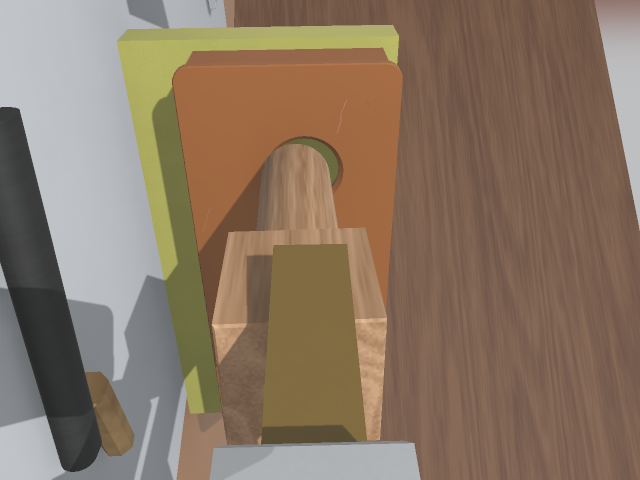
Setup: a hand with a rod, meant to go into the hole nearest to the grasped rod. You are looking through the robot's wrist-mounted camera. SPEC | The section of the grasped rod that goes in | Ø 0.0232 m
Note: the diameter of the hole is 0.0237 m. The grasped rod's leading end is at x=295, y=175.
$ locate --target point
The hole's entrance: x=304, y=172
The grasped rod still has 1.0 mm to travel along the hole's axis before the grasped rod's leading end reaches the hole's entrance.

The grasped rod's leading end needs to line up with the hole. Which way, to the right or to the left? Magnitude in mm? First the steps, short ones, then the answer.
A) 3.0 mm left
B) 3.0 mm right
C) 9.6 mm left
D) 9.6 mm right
Leading end at x=295, y=175, hole at x=304, y=172
Gap along the axis ≈ 1.0 mm
Pushed straight in, it lands at x=295, y=174
Its miss has a component of 8.8 px to the left
Scale that way ≈ 2.9 px/mm
Offset = 8.8 / 2.9 = 3.0 mm
Answer: B

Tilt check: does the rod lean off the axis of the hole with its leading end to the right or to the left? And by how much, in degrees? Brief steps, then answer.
Leading end at x=295, y=175
30 mm back along its center line: x=297, y=215
If it were straight, that would be at x=295, y=222
The difference has a component of 1.2 px to the right
At about 3.33 px/mm, that's 1.2 / 3.33 = 0.4 mm
Its back end leans asin(0.4 / 30) = 1° that way, so its leading end points to the left
Answer: left, 1 degree

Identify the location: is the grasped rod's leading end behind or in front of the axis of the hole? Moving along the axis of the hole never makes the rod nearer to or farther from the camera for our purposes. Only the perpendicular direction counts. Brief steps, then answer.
Leading end at x=295, y=175, hole at x=304, y=172
Gap along the axis ≈ 1.0 mm
Pushed straight in, it lands at x=295, y=174
Its miss has a component of 2.1 px away from the viewer
Scale that way ≈ 2.59 px/mm
Offset = 2.1 / 2.59 = 0.8 mm
Answer: behind

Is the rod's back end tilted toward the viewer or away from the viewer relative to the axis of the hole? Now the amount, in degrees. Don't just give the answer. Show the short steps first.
If it were straight, the rod would be seen about 28° from end-on
It's seen about 23° from end-on
Its back end leans 28 - 23 = 5° toward the viewer, so its leading end points away from the viewer
Answer: toward, 5 degrees

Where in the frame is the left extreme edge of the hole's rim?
x=270, y=172

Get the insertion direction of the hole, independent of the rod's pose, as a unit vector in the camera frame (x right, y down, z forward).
[-0.04, -0.56, 0.83]

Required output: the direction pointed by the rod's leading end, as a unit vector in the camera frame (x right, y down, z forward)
[-0.05, -0.50, 0.87]

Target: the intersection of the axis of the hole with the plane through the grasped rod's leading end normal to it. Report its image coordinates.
x=304, y=173

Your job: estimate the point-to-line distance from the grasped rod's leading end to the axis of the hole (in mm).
3.1 mm
